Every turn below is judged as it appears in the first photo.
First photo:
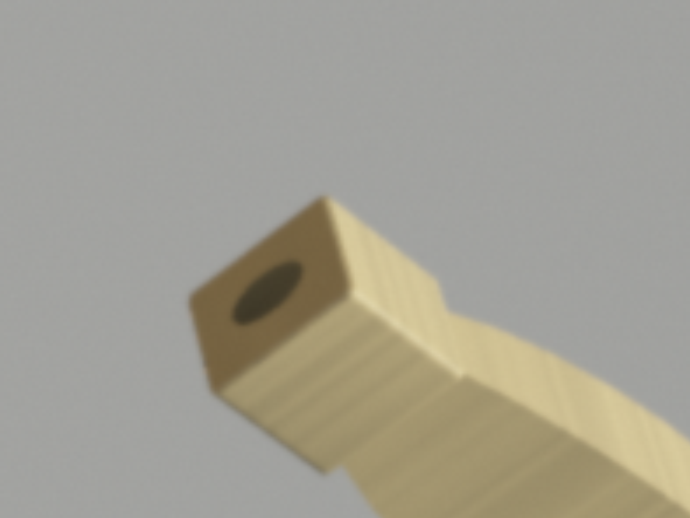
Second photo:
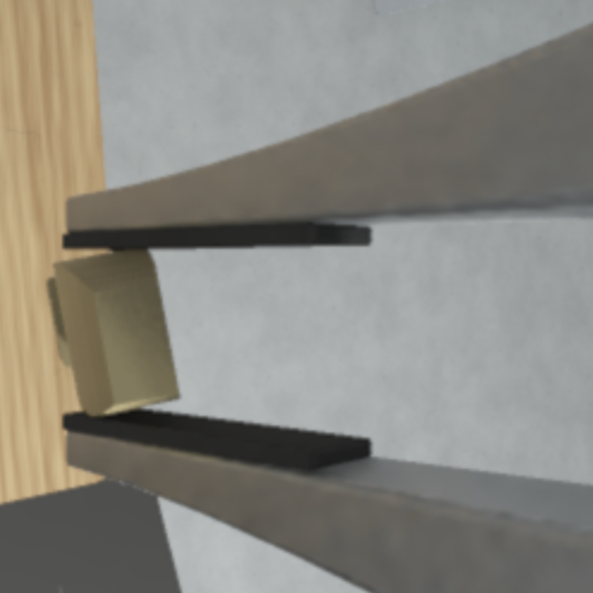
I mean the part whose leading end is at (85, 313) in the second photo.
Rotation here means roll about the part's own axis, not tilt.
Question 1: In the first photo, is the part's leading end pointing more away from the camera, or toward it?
toward

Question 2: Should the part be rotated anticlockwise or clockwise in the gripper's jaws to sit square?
anticlockwise

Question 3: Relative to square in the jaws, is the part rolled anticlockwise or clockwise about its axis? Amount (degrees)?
10.6 degrees clockwise
